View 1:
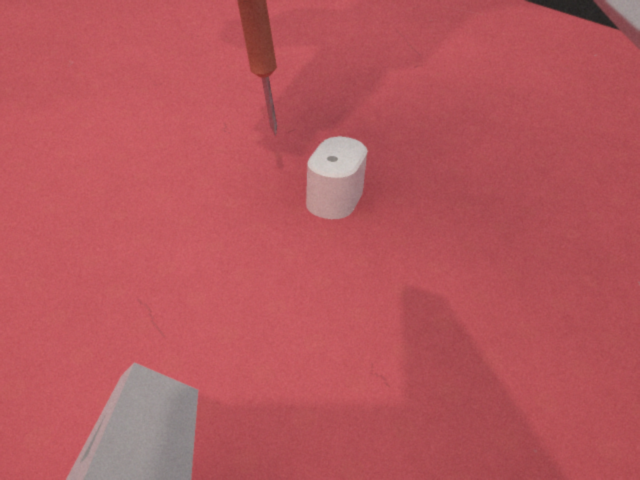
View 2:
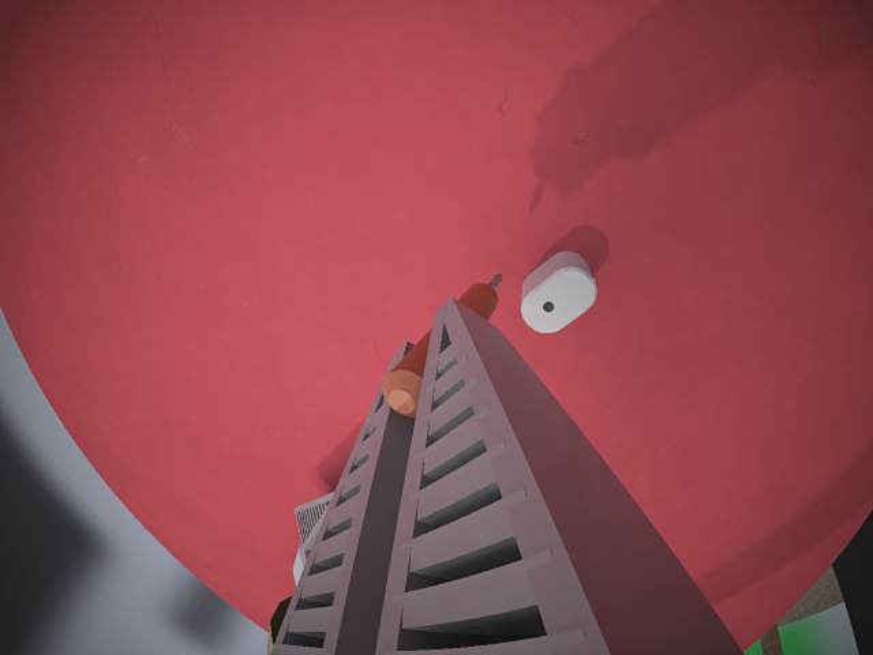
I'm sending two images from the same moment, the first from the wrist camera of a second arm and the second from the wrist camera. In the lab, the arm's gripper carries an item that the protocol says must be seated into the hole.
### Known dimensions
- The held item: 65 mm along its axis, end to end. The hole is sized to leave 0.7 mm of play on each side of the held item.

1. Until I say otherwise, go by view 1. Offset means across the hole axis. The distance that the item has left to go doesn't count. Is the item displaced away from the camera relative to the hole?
Yes
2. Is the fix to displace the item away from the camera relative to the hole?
No
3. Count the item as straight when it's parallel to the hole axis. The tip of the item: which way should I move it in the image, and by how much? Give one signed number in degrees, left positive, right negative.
9°
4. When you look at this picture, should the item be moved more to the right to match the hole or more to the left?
right
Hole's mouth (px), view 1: (332, 158)
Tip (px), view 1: (275, 135)
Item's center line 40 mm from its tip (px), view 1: (252, 4)
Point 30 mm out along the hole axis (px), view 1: (338, 67)
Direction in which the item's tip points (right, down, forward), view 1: [0.11, 0.79, 0.60]
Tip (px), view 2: (501, 274)
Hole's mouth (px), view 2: (548, 307)
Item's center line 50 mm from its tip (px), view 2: (439, 353)
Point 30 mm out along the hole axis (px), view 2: (552, 360)
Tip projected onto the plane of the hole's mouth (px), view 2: (502, 268)
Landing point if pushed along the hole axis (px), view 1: (275, 150)
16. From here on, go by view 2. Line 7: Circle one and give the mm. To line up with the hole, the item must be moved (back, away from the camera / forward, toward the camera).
Back, away from the camera, 11.8 mm
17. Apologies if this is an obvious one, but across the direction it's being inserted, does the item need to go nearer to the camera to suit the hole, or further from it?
further
